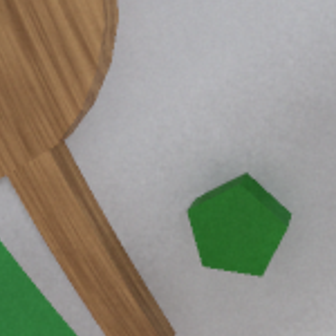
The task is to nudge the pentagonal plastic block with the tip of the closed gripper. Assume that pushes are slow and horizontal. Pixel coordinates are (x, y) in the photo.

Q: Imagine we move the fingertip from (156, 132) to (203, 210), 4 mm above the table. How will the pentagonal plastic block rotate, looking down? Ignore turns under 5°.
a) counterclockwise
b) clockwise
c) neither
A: a
